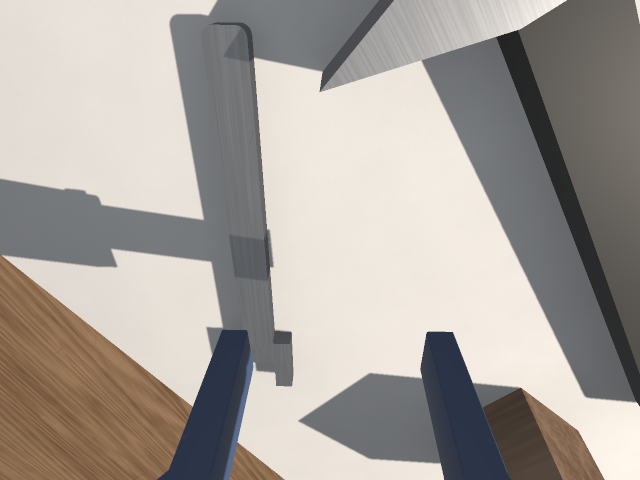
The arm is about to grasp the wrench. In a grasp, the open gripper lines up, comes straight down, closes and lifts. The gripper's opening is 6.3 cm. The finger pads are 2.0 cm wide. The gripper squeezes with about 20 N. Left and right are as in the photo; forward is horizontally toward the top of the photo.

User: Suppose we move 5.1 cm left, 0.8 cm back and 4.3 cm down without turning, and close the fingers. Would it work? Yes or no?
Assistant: Yes

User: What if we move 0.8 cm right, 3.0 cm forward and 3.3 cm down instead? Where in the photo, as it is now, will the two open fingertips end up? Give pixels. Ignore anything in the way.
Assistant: [278, 232] and [439, 232]

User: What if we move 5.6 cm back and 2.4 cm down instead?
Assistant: [270, 389] and [397, 391]

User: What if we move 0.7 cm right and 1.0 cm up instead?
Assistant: [264, 373] and [448, 375]

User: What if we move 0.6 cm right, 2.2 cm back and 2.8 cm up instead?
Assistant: [260, 459] and [448, 463]

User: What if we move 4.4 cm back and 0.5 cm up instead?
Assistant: [258, 430] and [410, 433]

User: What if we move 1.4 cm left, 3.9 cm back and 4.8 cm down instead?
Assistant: [248, 329] and [368, 330]
